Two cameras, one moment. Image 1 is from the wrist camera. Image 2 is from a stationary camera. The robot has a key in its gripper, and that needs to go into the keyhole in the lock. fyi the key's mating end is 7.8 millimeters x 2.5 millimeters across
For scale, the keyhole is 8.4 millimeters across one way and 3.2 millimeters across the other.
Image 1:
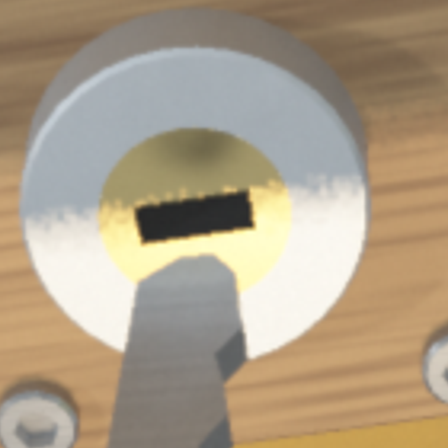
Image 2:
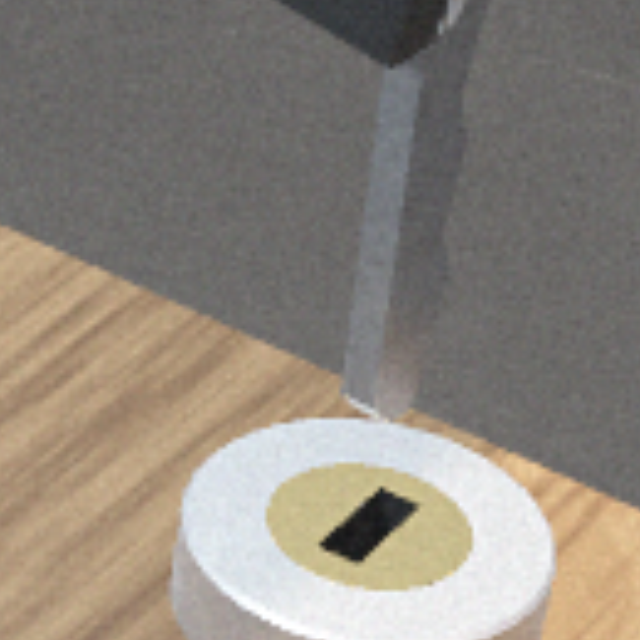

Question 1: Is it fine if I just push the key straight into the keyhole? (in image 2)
Not yet. Tilt the key's rear end 3 degrees farther from the camera, pivoting on its tip. Move the key 0.9 mm closer to the camera. Then slide it straight in.

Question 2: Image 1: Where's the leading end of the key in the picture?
(199, 270)

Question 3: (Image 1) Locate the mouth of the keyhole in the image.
(194, 217)

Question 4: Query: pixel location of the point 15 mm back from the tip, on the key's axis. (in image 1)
(182, 387)

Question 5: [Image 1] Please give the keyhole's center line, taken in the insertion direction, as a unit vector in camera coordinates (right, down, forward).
[0.03, -0.65, 0.76]

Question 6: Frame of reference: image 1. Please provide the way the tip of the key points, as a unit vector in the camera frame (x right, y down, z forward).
[0.09, -0.66, 0.75]

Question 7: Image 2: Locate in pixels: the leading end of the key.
(384, 408)

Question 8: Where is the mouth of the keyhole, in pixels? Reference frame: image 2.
(369, 526)

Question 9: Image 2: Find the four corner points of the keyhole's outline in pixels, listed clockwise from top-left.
(316, 546), (380, 487), (421, 506), (357, 565)

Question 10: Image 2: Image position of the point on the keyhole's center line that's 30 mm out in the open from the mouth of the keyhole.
(436, 145)

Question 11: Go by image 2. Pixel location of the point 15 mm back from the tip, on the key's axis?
(411, 222)

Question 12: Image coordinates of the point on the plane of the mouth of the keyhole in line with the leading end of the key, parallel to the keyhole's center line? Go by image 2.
(365, 517)

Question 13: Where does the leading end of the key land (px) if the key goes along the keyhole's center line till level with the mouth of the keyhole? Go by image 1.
(202, 207)

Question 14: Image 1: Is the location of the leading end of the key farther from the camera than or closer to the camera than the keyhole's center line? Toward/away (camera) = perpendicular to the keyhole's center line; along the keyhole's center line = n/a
Closer
